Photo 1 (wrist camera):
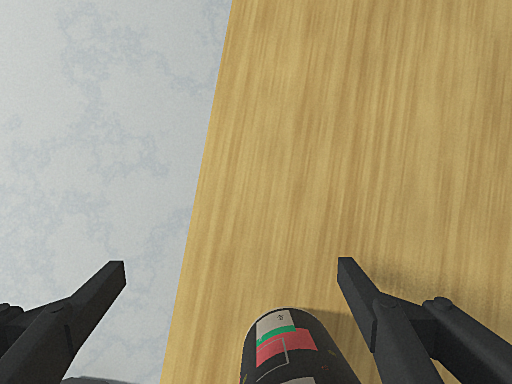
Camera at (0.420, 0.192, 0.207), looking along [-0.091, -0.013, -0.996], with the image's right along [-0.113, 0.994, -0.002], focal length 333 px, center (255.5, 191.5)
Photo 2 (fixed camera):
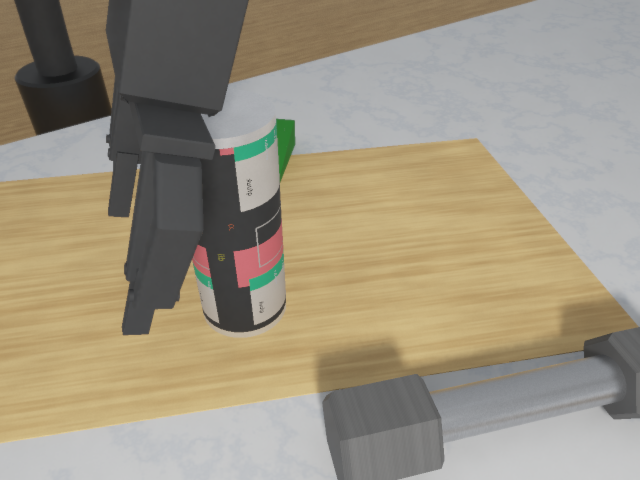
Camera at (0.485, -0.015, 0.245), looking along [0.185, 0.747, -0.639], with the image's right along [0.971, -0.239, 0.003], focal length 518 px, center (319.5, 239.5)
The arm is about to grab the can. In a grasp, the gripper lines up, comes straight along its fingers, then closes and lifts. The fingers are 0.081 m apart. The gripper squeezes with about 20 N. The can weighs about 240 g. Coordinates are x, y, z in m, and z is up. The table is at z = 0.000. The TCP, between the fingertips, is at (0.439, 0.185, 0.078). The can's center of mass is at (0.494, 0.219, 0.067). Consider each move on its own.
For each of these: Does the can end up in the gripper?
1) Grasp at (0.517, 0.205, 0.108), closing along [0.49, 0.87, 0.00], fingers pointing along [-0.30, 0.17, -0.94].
No.
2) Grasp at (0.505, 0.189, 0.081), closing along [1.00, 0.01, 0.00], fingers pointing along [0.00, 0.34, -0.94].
No.
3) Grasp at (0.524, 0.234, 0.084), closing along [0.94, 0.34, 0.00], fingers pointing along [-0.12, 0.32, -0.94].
No.
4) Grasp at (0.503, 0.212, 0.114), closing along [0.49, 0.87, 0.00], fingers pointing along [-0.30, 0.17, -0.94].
Yes.
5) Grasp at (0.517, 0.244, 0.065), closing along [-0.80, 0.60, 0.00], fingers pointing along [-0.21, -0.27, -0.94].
No.
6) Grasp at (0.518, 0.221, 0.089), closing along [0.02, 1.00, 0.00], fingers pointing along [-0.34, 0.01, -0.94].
No.
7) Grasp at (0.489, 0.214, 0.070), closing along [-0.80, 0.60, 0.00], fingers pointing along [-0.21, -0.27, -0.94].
Yes.
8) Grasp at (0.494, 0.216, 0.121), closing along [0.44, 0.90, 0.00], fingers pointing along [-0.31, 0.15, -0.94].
Yes.
